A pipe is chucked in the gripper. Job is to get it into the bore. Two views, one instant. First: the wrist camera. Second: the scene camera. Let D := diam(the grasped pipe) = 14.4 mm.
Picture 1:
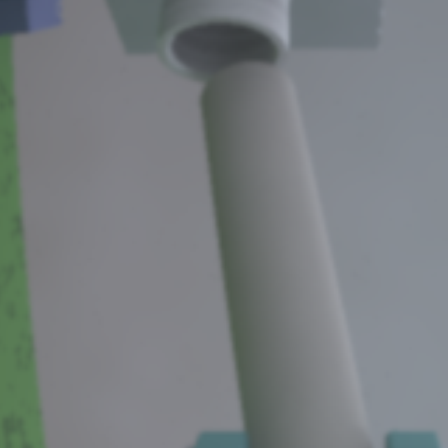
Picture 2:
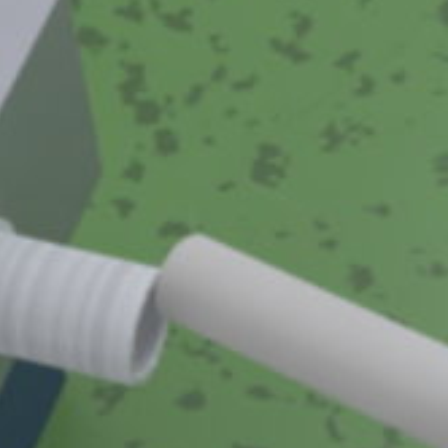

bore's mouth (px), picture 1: [222, 52]
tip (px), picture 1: [247, 97]
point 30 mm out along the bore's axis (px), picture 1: [213, 242]
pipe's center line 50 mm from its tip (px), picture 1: [295, 370]
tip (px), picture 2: [185, 276]
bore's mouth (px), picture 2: [151, 328]
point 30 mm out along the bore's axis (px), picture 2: [331, 371]
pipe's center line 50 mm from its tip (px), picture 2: [438, 395]
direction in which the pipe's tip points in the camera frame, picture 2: [-0.79, -0.34, 0.51]
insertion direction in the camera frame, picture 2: [-0.95, -0.21, 0.21]
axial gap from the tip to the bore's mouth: 2.7 mm
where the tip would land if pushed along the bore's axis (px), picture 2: [169, 273]
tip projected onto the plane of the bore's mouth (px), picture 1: [248, 82]
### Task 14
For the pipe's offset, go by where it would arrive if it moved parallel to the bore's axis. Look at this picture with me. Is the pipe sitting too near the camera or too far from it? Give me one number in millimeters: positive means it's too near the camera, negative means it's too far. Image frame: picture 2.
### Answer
-2.3 mm
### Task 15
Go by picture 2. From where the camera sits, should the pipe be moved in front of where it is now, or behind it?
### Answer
in front
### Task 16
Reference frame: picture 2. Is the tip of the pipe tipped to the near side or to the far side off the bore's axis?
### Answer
far side
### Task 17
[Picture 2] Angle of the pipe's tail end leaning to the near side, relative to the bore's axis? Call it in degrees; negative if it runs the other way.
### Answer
19
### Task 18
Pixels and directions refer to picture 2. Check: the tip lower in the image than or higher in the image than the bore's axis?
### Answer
higher
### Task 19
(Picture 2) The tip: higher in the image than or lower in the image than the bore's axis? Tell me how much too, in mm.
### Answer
higher, 9.2 mm
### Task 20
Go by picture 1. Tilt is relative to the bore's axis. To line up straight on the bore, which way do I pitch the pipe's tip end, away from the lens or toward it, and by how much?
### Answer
Toward the lens, 20°
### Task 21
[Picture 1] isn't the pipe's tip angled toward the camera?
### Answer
no
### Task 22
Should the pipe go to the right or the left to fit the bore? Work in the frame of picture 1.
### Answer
It should go to the left.
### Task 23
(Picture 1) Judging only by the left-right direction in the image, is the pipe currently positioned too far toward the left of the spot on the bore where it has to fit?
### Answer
No
